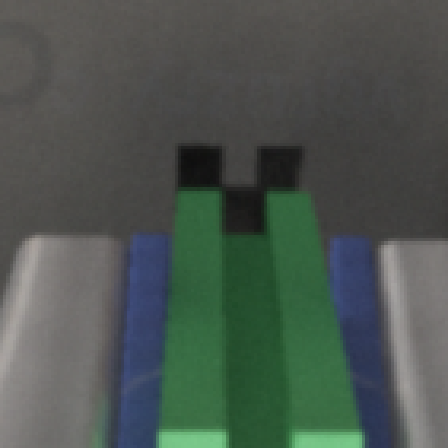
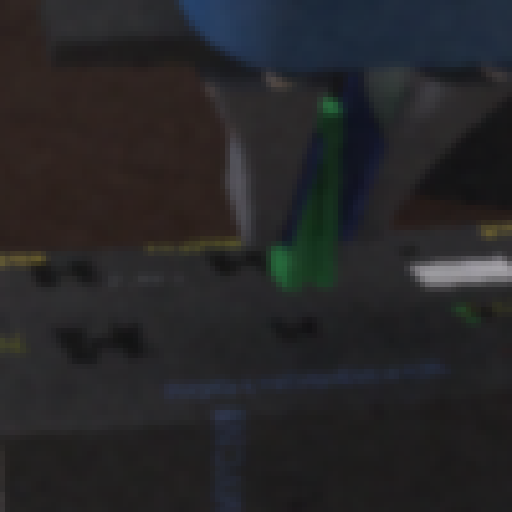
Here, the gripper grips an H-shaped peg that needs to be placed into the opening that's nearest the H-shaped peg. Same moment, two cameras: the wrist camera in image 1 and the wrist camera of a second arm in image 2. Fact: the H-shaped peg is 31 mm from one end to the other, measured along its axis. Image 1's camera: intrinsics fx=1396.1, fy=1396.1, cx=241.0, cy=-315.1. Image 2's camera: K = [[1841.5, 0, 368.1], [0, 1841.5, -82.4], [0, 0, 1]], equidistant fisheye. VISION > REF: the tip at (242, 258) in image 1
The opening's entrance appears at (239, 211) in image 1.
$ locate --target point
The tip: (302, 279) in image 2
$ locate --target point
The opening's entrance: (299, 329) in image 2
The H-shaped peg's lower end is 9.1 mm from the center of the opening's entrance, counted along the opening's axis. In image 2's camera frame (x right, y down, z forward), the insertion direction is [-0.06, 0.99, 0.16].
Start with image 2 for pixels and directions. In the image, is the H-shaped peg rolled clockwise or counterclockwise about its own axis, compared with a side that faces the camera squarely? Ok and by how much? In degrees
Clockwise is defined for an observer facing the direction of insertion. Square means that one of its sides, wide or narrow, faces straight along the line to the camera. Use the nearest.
Unclear from this view: probably between 9.0° clockwise and 39.0° counterclockwise. I'd look again from closer, or from another side.
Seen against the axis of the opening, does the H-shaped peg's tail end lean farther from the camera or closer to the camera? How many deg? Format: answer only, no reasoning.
closer, 0.3°
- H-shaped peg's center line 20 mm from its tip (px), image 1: (250, 410)
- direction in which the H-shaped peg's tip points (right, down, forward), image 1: [-0.02, 0.04, 1.00]
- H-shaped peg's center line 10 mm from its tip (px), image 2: (305, 224)
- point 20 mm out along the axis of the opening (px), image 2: (305, 219)
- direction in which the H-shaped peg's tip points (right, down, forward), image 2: [-0.06, 0.98, 0.16]
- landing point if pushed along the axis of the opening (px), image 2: (299, 329)
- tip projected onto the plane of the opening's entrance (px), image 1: (239, 210)
